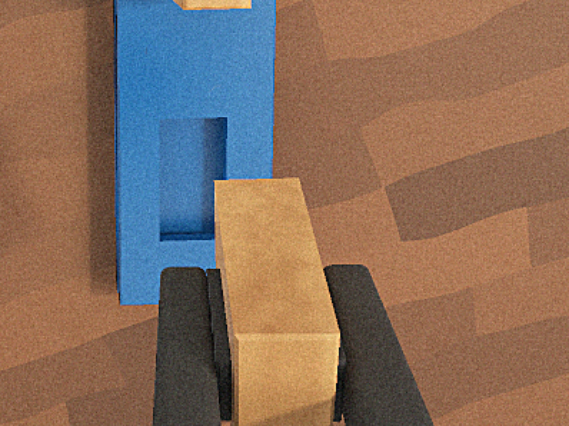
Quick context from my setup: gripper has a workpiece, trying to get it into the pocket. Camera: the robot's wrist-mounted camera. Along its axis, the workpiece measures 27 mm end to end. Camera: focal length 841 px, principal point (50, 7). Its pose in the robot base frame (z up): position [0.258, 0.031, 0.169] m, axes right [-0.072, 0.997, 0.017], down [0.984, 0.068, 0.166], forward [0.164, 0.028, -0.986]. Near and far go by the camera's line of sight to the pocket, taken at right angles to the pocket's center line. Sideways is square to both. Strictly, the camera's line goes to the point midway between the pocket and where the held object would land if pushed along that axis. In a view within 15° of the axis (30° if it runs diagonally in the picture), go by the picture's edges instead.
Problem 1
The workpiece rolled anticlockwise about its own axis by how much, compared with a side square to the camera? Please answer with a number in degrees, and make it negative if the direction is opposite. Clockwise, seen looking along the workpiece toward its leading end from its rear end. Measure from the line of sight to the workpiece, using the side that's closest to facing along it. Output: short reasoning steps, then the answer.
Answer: Across its leading end, its midline runs from (218, 241) to (292, 240)
Square to the camera, that would run from (218, 245) to (291, 236)
So it's rolled about 8° clockwise
Answer: -8

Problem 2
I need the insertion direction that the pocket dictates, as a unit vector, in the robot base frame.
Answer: [0.00, 0.00, -1.00]

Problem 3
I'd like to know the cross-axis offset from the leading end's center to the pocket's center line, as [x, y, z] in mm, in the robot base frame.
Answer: [8.7, 0.4, 0.0]

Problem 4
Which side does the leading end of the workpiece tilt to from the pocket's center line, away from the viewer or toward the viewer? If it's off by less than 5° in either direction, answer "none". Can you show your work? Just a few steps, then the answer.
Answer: If it were straight, the workpiece would be seen about 29° from end-on
It's seen about 44° from end-on
Its rear end leans 44 - 29 = 15° away from the viewer, so its leading end points toward the viewer
Answer: Toward

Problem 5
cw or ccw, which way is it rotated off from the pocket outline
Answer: ccw

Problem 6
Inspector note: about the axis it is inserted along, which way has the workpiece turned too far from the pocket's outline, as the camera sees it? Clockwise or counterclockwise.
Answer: counterclockwise

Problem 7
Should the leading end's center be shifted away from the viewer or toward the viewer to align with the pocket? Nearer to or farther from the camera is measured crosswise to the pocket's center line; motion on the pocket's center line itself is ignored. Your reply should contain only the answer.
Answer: Away

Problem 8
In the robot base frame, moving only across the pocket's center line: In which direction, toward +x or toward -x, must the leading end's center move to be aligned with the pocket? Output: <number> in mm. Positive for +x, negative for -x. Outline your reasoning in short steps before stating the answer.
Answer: Move to the right ≈ -4.4 mm, along [-0.54, 0.84, 0.00]
Move away from the viewer ≈ 7.6 mm, along [0.84, 0.54, 0.00]
x: -4.4 × -0.54 + 7.6 × 0.84 = 8.8 mm
Answer: 8.8

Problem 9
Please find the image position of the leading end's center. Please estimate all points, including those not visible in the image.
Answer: (255, 240)

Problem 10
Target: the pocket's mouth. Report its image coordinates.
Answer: (192, 180)

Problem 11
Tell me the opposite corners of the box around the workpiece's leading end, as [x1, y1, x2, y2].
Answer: [217, 178, 294, 297]

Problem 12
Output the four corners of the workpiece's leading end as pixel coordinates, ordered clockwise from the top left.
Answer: (217, 180), (294, 178), (289, 296), (219, 297)

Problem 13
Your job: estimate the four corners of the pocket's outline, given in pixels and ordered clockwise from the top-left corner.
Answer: (159, 119), (227, 117), (225, 239), (159, 241)

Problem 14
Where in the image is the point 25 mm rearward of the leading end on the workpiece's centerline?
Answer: (281, 391)

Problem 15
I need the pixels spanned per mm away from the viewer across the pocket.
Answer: 4.7

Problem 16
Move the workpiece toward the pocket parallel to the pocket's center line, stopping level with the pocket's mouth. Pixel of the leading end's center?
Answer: (195, 138)

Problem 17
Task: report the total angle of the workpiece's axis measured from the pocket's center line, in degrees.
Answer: 20°
